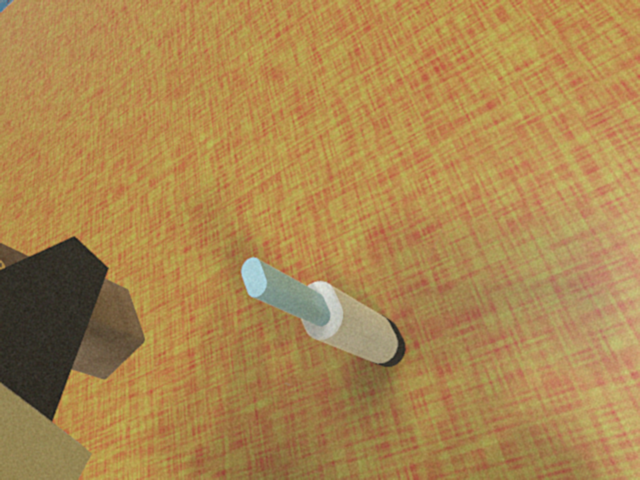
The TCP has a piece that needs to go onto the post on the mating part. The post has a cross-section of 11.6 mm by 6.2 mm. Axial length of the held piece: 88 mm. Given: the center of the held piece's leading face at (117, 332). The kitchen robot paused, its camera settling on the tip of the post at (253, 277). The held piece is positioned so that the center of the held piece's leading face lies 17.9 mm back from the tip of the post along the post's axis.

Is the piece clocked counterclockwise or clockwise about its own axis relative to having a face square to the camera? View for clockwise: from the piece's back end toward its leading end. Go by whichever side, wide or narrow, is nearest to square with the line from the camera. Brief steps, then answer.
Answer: Across its leading end, its midline runs from (97, 351) to (137, 313)
Square to the camera, that would run from (103, 359) to (130, 306)
So it's rolled about 32° clockwise
Answer: Clockwise

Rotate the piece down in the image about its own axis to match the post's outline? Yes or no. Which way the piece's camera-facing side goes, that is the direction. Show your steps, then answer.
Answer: Across its leading end, its midline runs from (97, 351) to (137, 313)
Matched to the post, that would run from (96, 346) to (138, 317)
So it's rolled about 13° up in the image
Answer: Yes

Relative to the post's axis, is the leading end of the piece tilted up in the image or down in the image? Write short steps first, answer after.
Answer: Leading end at (117, 332)
10 mm back along its center line: (81, 318)
If it were straight, that would be at (80, 322)
The difference has a component of 5.0 px up in the image
At about 4.68 px/mm, that's 5.0 / 4.68 = 1.1 mm
Its back end leans asin(1.1 / 10) = 6° that way, so its leading end points down in the image
Answer: Down

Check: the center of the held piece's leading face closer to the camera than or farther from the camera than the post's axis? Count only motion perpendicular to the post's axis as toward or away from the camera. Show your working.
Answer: Leading end at (117, 332), post at (253, 277)
Gap along the axis ≈ 17.9 mm
Pushed straight on, it lands at (172, 346)
Its miss has a component of 49.4 px farther from the camera
Scale that way ≈ 2.71 px/mm
Offset = 49.4 / 2.71 = 18.2 mm
Answer: Farther

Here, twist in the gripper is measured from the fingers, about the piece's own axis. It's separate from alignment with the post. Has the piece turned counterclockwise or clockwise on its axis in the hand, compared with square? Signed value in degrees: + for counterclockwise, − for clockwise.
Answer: 13
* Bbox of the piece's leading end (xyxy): [90, 288, 147, 381]
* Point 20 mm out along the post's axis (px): (199, 249)
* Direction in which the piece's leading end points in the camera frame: [0.50, 0.46, 0.74]
